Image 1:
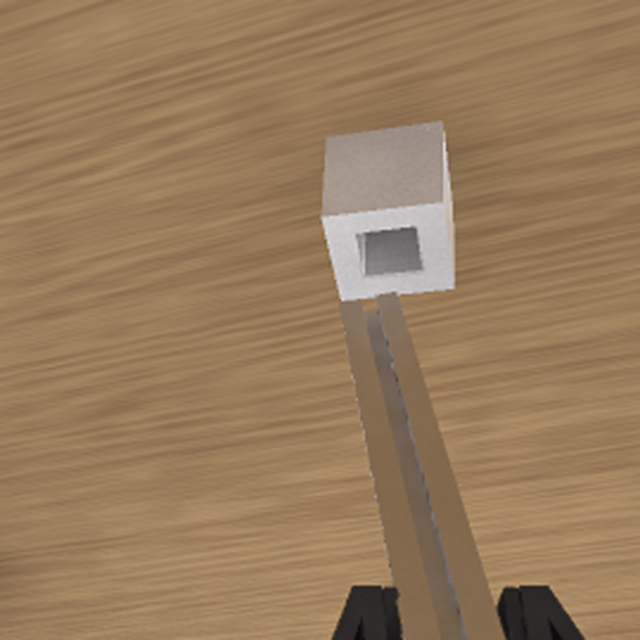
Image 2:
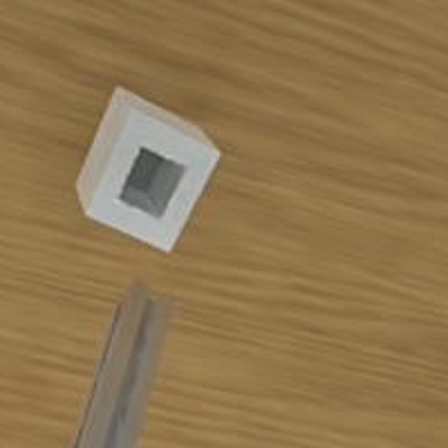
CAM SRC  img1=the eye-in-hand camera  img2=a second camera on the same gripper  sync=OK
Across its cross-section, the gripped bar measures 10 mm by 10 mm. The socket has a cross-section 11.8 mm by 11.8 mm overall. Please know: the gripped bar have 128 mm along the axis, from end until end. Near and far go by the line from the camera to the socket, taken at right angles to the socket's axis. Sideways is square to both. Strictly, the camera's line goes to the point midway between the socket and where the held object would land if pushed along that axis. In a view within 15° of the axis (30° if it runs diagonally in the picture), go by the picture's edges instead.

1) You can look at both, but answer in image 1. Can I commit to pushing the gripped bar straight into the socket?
Not yet. Tilt the gripped bar's rear end 6 degrees left and 27 degrees away from the camera, pivoting on its tip. Move the gripped bar 2.9 mm right and 15.2 mm away from the camera. Then push it straight in.
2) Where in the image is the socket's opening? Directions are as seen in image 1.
(389, 254)
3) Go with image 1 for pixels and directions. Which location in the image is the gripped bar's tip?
(371, 324)
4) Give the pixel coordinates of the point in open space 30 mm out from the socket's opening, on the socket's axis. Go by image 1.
(386, 372)
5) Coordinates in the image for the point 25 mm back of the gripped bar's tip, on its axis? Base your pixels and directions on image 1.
(386, 382)
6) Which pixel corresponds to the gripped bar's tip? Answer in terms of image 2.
(144, 305)
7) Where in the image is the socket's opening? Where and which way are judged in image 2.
(151, 184)
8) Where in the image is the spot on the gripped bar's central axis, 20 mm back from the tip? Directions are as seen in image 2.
(124, 373)
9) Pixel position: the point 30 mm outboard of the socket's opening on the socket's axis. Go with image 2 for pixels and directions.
(177, 229)
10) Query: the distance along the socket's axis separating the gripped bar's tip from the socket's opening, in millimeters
32.0
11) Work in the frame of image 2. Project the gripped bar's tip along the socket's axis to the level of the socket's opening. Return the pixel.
(122, 250)
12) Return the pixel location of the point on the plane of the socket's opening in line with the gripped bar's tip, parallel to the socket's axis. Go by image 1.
(376, 194)
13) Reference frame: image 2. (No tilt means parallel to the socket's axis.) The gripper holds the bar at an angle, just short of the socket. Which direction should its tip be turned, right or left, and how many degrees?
Left, 26 degrees
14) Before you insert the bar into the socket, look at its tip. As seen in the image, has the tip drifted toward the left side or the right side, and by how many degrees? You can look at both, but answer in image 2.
The right side, 26 degrees
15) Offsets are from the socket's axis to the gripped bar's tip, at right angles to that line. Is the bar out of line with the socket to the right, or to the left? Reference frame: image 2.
left
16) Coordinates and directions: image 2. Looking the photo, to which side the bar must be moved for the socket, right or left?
Right
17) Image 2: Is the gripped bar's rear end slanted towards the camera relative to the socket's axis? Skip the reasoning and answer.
No
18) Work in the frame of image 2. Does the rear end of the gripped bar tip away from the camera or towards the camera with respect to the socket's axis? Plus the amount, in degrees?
7 degrees away
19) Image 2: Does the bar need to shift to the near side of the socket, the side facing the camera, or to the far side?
near
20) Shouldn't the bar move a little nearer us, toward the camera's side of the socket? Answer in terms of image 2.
Yes
